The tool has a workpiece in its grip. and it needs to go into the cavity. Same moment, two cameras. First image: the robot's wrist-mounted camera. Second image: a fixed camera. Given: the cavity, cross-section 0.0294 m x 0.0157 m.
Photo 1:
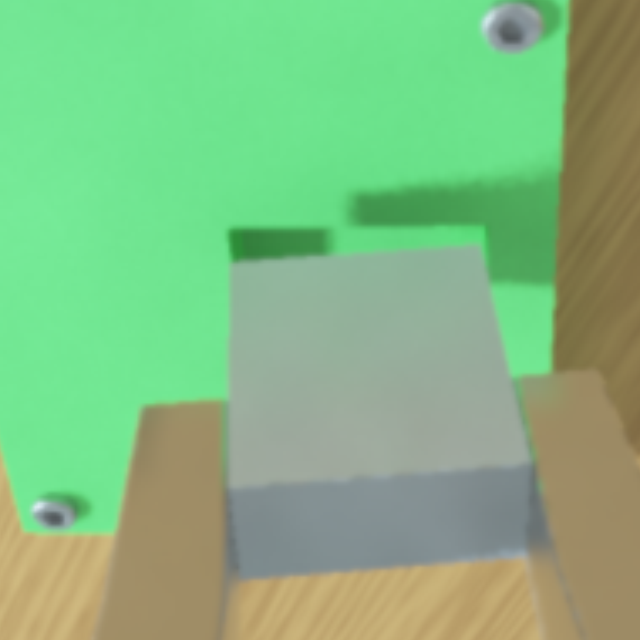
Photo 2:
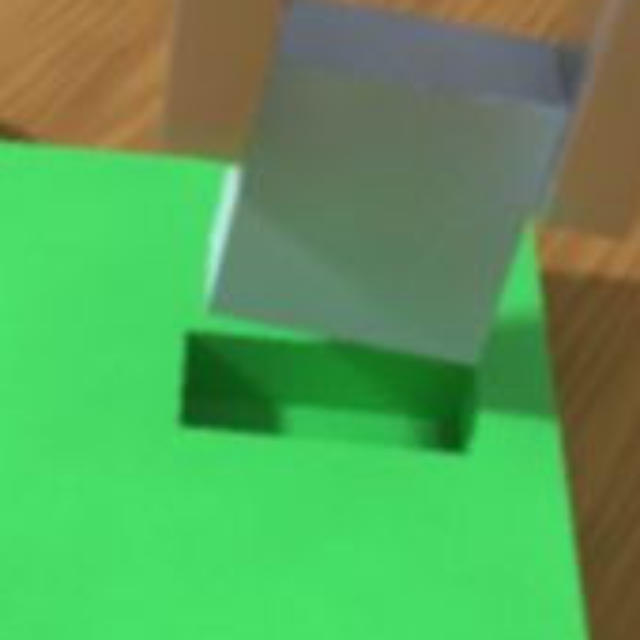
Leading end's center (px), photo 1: (356, 298)
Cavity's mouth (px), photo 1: (359, 279)
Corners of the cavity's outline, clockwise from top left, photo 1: (226, 228), (488, 226), (486, 328), (239, 329)
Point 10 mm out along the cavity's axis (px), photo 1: (356, 341)
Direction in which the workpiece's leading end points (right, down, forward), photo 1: [-0.06, -0.55, 0.83]
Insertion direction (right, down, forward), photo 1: [0.05, -0.55, 0.83]
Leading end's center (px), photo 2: (341, 300)
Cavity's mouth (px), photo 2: (329, 391)
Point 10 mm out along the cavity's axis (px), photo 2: (342, 311)
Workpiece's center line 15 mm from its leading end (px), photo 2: (378, 177)
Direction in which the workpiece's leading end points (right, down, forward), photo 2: [-0.14, 0.79, 0.60]
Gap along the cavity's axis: 8.0 mm
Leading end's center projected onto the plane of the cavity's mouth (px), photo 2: (331, 363)
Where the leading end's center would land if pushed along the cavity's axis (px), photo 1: (359, 249)
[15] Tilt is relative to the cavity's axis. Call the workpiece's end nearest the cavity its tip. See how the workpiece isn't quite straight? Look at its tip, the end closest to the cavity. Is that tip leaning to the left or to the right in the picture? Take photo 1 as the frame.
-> Left
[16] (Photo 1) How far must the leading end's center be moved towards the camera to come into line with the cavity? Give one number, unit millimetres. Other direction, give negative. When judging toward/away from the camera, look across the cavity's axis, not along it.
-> -4.5
